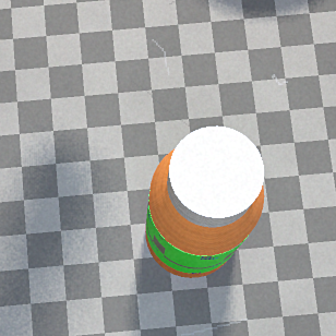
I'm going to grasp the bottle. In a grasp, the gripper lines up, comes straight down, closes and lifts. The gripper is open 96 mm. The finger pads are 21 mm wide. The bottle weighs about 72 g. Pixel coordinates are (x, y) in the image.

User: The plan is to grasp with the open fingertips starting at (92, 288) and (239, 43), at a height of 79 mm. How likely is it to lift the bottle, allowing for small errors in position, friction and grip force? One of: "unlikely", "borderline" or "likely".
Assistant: borderline
